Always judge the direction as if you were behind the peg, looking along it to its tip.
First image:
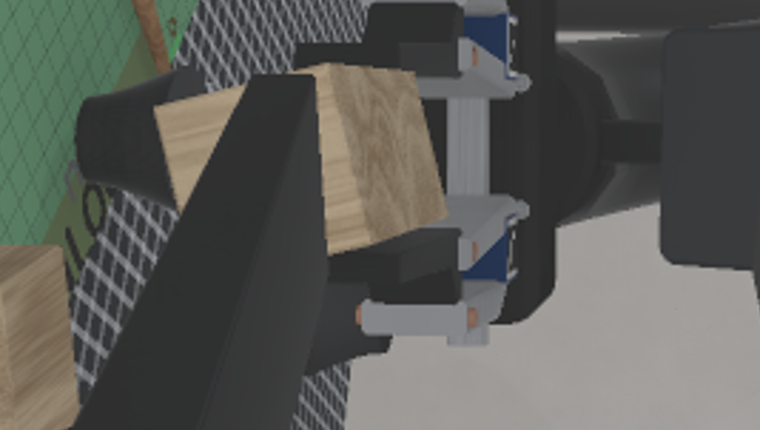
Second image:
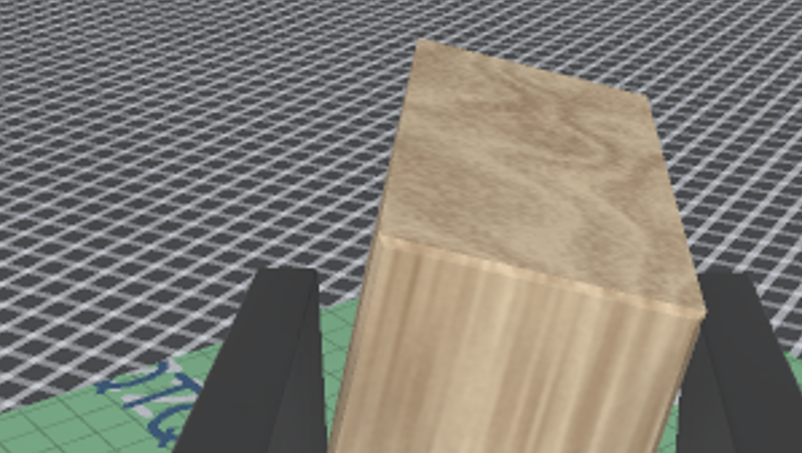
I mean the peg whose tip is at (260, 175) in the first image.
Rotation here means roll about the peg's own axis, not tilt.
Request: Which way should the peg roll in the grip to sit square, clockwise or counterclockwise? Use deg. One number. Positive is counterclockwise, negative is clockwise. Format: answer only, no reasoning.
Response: 14
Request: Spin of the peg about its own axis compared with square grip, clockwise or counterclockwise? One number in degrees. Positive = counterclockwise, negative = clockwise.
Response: -14
